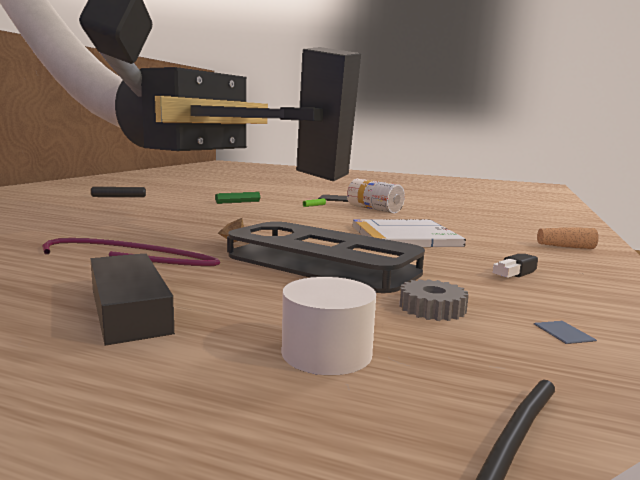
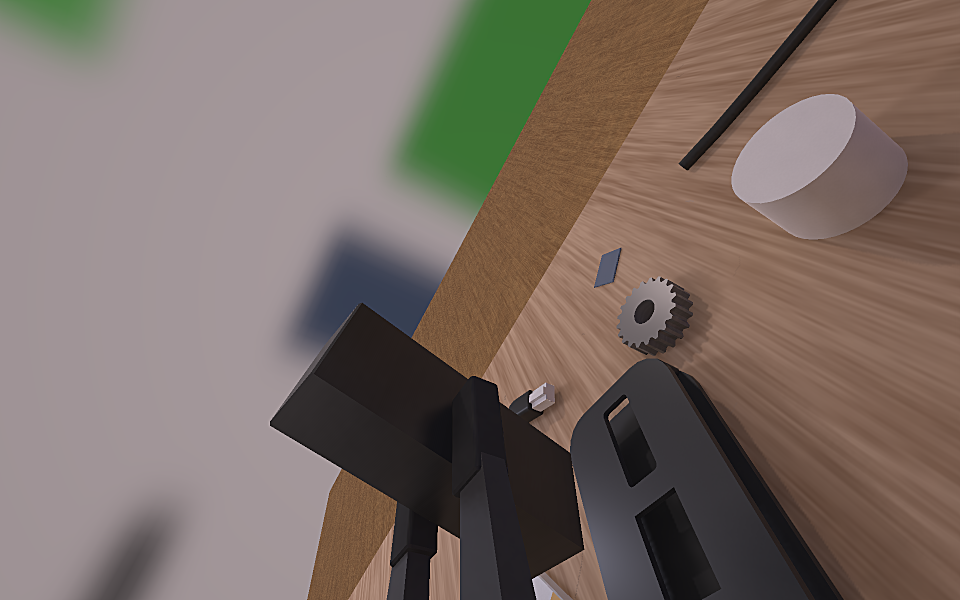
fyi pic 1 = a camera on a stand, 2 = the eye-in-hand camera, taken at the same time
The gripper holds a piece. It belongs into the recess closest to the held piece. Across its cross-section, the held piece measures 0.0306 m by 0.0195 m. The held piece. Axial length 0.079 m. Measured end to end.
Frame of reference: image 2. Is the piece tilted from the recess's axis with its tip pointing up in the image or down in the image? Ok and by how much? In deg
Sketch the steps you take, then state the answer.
Tip at (553,512)
50 mm back along its center line: (414,420)
If it were straight, that would be at (392,465)
The difference has a component of 48.5 px up in the image
At about 4.18 px/mm, that's 48.5 / 4.18 = 11.6 mm
Its back end leans asin(11.6 / 50) = 13° that way, so its tip points down in the image
Final answer: down, 13°
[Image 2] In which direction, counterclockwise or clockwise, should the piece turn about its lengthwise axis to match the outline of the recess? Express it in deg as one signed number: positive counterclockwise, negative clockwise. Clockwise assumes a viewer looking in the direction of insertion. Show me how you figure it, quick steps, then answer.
Across its tip, its midline runs from (530,526) to (576,497)
Matched to the recess, that would run from (530,526) to (576,498)
So it's rolled about 1° counterclockwise
Final answer: -1
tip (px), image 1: (322,172)
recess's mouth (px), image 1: (320,240)
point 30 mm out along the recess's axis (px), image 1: (321,198)
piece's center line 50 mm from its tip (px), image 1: (328,99)
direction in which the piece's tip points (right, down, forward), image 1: [-0.07, 0.89, 0.46]
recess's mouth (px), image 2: (672,548)
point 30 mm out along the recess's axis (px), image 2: (600,526)
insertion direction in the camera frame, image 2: [0.86, 0.40, 0.31]
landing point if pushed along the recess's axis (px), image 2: (672,548)
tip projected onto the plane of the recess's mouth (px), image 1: (319,240)
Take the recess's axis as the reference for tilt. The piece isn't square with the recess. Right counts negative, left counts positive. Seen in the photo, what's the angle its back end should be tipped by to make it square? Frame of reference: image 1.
2°
